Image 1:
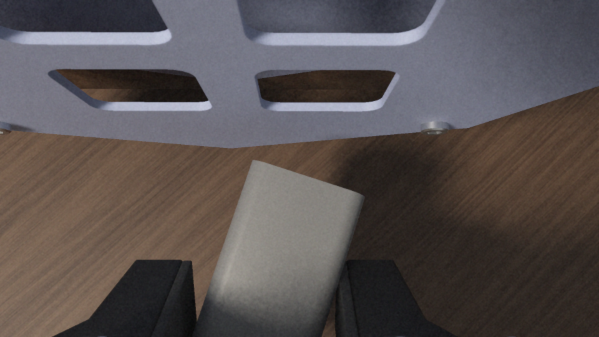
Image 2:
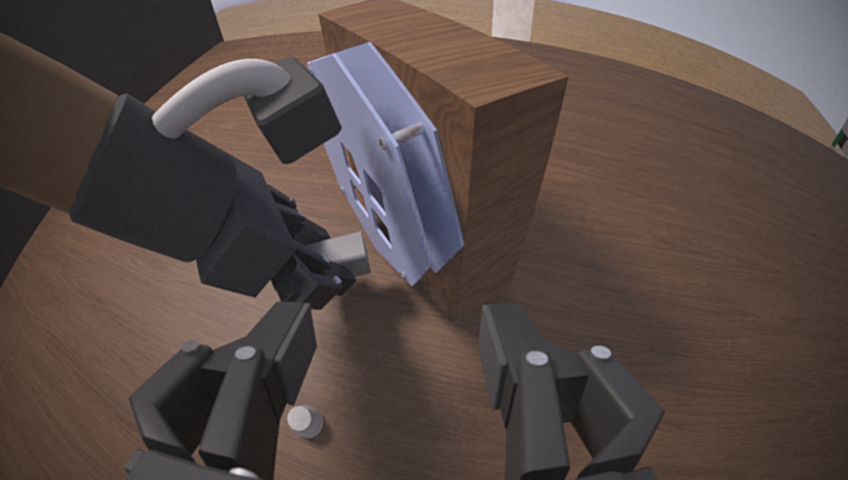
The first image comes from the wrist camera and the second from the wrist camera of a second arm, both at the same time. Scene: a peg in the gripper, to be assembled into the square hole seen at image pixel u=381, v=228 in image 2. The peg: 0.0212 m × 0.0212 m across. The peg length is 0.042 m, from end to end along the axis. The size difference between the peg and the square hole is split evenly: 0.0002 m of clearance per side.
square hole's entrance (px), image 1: (324, 93)
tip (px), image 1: (307, 183)
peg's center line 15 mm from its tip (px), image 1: (283, 258)
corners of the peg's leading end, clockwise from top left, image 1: (250, 157), (367, 195), (354, 204), (260, 174)
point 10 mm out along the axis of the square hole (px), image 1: (324, 153)
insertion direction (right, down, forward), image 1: [0.00, -0.99, 0.16]
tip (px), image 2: (366, 252)
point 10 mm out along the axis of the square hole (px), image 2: (366, 235)
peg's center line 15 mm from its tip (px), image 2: (343, 258)
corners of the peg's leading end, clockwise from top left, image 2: (360, 229), (366, 248), (371, 274), (365, 256)
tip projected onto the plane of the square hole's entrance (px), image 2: (383, 243)
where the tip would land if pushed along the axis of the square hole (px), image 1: (307, 120)

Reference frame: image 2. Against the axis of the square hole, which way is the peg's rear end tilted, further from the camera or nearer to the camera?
further

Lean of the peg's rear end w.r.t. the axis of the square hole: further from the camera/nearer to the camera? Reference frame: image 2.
further

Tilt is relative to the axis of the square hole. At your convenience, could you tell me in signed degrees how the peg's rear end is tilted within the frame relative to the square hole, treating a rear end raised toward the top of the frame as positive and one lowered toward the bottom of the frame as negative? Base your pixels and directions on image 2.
+14°

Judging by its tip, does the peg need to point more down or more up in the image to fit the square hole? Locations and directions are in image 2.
up

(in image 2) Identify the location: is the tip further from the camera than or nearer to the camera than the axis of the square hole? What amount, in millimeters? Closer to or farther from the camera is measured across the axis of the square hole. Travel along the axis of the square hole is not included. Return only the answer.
15.5 mm further

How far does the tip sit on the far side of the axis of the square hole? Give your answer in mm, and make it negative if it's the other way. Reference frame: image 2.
15.5

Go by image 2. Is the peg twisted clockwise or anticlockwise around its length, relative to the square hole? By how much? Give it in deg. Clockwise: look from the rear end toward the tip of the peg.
0 deg

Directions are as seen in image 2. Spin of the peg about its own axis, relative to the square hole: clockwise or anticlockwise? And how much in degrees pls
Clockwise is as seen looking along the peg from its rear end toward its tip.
0 deg

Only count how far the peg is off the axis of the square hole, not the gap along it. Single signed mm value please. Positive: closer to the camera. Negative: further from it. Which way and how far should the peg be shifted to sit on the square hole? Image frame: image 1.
17.5

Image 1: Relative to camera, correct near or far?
Near
